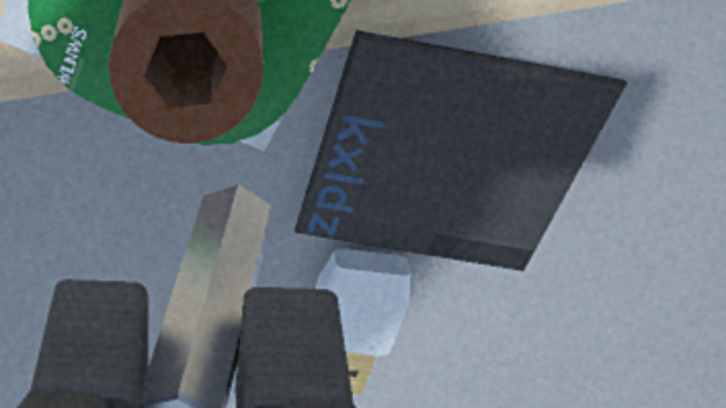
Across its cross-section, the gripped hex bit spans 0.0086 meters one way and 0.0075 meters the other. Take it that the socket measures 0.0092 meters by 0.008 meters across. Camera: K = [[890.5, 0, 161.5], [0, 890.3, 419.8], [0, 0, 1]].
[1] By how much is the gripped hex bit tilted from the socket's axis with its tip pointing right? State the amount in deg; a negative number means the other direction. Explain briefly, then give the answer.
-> Tip at (236, 213)
20 mm back along its center line: (200, 342)
If it were straight, that would be at (235, 328)
The difference has a component of 33.8 px left
At about 10.35 px/mm, that's 33.8 / 10.35 = 3.3 mm
Its rear end leans asin(3.3 / 20) = 9° that way, so its tip points right
=> 9
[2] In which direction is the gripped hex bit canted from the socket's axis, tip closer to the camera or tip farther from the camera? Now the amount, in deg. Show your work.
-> Tip at (236, 213)
20 mm back along its center line: (200, 342)
If it were straight, that would be at (235, 328)
The difference has a component of 18.3 px farther from the camera
At about 7.95 px/mm, that's 18.3 / 7.95 = 2.3 mm
Its rear end leans asin(2.3 / 20) = 7° that way, so its tip points closer to the camera
=> closer, 7°
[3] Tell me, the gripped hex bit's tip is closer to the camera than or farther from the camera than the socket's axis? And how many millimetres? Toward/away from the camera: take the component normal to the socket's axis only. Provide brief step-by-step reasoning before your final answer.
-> Tip at (236, 213), socket at (185, 72)
Gap along the axis ≈ 9.1 mm
Pushed straight in, it lands at (237, 171)
Its miss has a component of 96.4 px farther from the camera
Scale that way ≈ 8.24 px/mm
Offset = 96.4 / 8.24 = 11.7 mm
=> farther, 11.7 mm
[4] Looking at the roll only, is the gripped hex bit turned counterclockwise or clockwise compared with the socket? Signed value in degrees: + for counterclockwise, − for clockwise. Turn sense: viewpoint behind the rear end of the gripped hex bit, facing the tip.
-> 22
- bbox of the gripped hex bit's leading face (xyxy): [207, 187, 266, 238]
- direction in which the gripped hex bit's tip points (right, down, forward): [0.23, -0.77, 0.60]
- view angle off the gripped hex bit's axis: 40°
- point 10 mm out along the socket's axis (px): (181, 115)
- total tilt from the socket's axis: 12°
